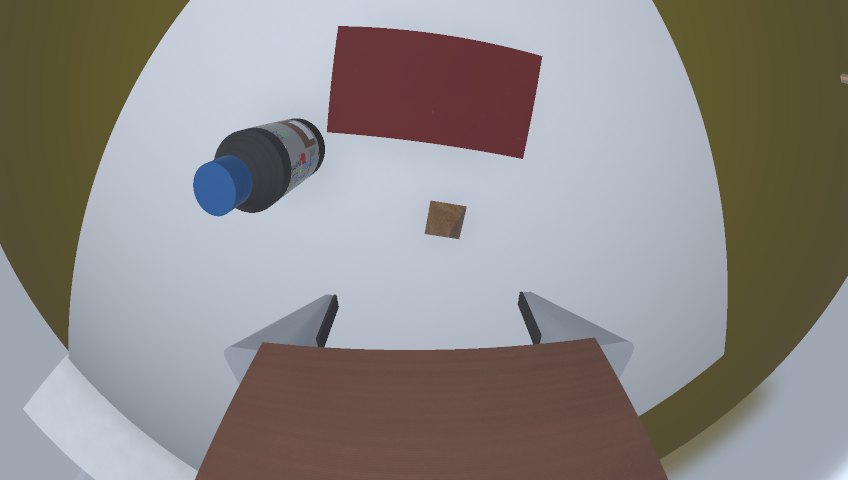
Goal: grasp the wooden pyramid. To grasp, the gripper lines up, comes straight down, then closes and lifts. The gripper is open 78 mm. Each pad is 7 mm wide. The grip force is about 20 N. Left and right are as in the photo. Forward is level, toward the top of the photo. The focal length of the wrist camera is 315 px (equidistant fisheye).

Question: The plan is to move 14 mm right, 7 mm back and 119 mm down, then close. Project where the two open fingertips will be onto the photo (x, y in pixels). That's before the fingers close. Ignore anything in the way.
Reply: (394, 216) and (495, 214)

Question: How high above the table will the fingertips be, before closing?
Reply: 16 mm

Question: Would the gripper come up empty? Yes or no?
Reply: Yes

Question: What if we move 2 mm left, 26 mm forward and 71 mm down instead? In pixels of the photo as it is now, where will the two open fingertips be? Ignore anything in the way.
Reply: (359, 193) and (489, 191)

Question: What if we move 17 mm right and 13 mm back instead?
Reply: (377, 324) and (547, 318)

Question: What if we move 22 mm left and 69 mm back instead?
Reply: (321, 393) and (458, 396)

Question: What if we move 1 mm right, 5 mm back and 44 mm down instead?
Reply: (359, 261) and (499, 259)
